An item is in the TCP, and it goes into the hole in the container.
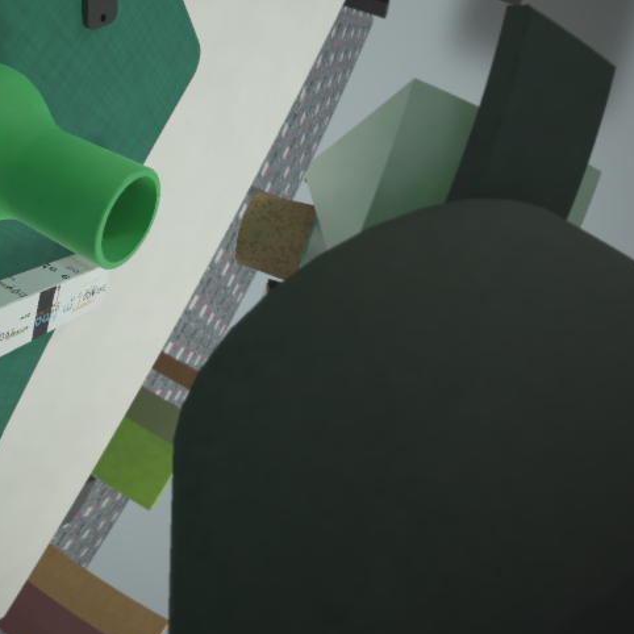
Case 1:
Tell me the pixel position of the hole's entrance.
[130, 220]

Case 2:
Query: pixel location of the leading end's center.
[250, 228]

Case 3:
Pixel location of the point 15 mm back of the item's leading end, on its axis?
[295, 242]

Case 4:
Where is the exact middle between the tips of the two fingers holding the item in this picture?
[305, 236]

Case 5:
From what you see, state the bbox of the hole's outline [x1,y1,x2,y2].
[101, 176, 156, 262]

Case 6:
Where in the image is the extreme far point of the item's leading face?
[257, 233]

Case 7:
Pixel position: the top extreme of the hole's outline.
[150, 177]

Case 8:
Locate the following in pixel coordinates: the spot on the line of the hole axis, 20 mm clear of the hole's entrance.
[195, 251]

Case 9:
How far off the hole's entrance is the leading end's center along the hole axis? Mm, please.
23.4 mm

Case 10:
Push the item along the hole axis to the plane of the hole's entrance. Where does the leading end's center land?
[185, 199]

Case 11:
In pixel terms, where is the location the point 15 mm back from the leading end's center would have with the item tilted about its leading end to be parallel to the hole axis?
[293, 247]

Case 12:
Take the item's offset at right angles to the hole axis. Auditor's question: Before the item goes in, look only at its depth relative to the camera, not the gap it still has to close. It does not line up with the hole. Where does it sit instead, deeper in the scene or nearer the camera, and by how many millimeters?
Deeper in the scene, 30.6 mm

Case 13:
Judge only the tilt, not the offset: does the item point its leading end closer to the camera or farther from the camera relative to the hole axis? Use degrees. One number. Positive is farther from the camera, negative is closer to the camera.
3

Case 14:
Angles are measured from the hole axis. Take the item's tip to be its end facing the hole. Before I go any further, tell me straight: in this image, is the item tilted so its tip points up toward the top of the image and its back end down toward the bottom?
No

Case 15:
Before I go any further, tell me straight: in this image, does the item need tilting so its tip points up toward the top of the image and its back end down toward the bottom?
Yes
